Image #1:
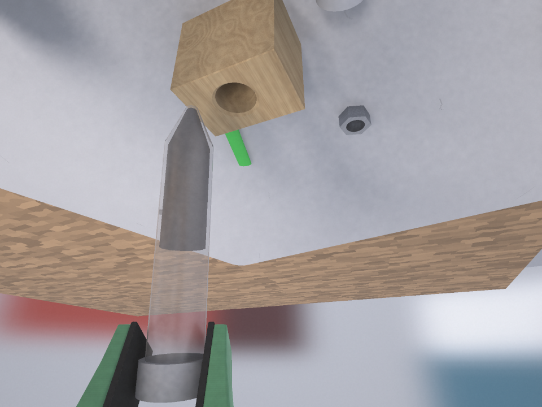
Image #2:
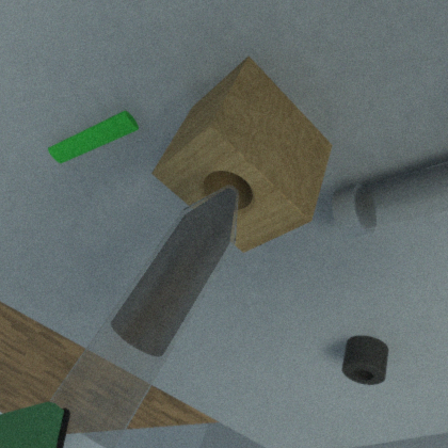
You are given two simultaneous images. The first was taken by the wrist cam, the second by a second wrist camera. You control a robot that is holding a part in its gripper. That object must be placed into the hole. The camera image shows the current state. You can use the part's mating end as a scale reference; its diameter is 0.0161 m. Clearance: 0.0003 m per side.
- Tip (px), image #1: (191, 108)
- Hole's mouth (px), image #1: (235, 100)
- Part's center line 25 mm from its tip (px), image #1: (187, 175)
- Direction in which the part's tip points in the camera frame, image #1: [-0.01, -0.96, 0.29]
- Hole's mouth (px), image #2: (226, 193)
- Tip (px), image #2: (231, 190)
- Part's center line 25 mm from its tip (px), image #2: (187, 259)
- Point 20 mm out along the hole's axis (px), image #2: (206, 238)
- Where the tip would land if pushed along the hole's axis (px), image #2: (247, 154)
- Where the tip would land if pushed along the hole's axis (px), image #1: (196, 75)

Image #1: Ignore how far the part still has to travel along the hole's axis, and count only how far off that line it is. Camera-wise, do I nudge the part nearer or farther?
farther

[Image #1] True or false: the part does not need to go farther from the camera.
False

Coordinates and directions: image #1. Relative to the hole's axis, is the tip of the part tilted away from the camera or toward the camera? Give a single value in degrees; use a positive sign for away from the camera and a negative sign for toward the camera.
-10

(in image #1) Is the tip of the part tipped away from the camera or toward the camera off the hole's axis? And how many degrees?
10 deg toward

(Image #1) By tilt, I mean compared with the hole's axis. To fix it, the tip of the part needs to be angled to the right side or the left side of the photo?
It needs to be angled to the right side.

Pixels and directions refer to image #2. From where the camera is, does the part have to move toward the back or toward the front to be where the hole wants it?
back

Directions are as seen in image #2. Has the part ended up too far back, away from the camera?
No

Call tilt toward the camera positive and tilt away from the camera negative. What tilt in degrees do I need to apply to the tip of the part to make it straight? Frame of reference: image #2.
-7°

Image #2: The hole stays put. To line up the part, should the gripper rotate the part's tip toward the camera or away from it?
Rotate the tip 7° away from the camera.

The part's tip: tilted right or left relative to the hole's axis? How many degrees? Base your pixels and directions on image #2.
7 deg right

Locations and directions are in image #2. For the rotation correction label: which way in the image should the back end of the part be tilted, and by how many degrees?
Right, 7°
